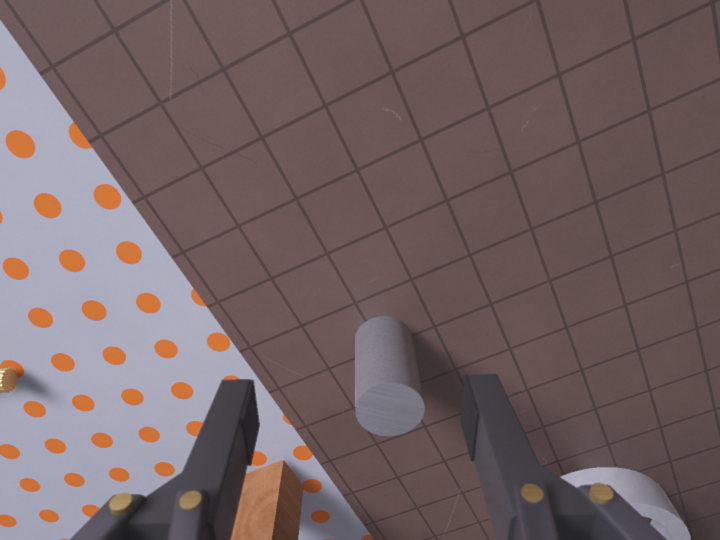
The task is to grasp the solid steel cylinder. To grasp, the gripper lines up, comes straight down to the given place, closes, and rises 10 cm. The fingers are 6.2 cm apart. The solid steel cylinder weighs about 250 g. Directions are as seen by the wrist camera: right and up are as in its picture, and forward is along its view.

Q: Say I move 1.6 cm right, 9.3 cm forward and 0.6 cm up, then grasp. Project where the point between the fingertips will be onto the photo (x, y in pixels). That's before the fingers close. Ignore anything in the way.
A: (392, 340)

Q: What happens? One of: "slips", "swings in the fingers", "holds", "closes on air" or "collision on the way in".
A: holds
